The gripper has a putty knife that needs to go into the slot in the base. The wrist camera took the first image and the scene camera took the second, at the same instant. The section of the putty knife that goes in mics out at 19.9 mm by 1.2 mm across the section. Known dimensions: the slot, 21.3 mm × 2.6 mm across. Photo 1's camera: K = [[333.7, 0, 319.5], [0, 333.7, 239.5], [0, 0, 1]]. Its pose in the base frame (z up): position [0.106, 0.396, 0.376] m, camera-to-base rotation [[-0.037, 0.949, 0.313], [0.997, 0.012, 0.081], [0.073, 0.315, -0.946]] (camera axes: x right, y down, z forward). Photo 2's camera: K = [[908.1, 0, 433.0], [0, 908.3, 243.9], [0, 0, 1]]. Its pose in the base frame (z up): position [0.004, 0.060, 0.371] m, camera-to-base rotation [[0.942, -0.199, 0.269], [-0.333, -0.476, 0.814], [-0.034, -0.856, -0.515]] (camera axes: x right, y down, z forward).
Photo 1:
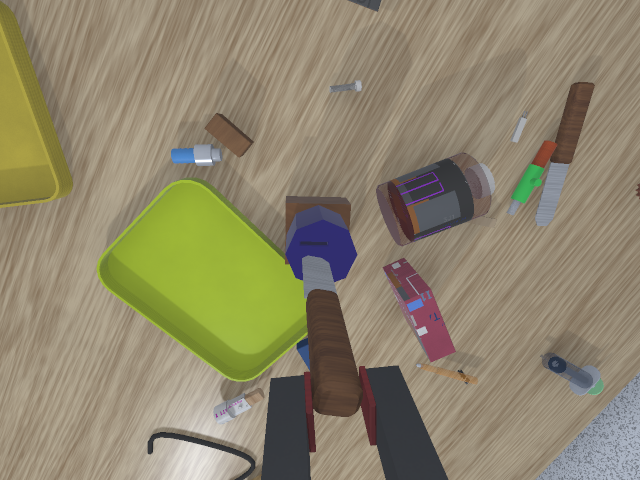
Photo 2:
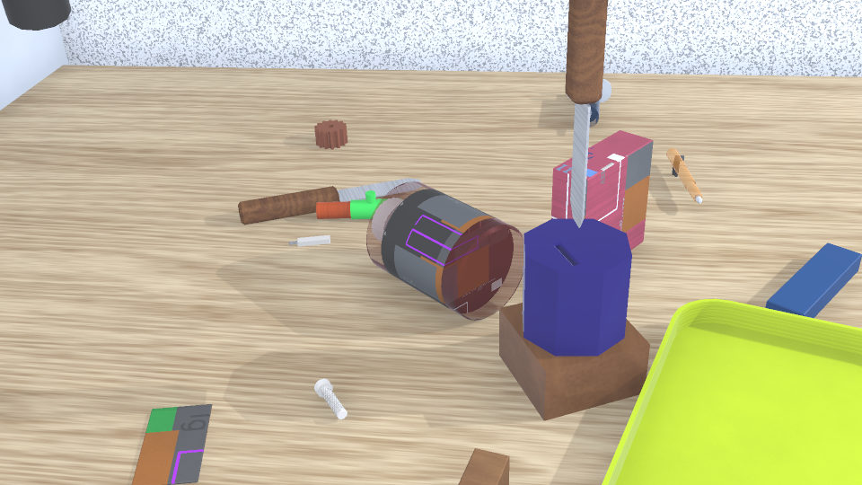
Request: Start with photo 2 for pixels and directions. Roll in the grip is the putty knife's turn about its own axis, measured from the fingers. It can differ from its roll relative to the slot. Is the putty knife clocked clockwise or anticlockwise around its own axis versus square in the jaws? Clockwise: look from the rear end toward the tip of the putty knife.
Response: clockwise
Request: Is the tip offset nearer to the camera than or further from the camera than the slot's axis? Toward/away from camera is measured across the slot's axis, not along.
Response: further
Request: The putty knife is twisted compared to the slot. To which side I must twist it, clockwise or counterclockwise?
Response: Counterclockwise
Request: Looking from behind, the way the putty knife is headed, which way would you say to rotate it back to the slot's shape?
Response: Counterclockwise.
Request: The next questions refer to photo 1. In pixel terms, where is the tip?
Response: (314,257)
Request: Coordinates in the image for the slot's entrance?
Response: (314,243)
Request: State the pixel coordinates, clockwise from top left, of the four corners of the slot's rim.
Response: (300,241), (327,242), (327,245), (300,245)
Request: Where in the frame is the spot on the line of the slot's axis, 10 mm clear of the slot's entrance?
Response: (314,247)
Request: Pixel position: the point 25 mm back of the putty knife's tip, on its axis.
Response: (317,270)
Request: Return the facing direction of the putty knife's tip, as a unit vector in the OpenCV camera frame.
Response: [-0.07, -0.31, 0.95]
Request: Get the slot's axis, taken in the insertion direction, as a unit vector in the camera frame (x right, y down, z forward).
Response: [-0.07, -0.31, 0.95]
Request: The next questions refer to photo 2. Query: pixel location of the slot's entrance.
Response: (566,253)
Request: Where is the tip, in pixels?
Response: (576,222)
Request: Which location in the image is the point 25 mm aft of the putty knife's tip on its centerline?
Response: (578,178)
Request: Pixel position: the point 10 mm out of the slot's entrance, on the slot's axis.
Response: (567,236)
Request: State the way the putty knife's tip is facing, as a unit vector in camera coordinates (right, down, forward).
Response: [0.03, 0.86, 0.52]
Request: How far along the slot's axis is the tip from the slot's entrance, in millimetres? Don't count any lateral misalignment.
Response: 17.3 mm
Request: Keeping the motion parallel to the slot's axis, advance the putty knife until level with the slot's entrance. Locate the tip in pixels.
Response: (574,252)
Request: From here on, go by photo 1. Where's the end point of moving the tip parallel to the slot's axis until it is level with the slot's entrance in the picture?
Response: (313,249)
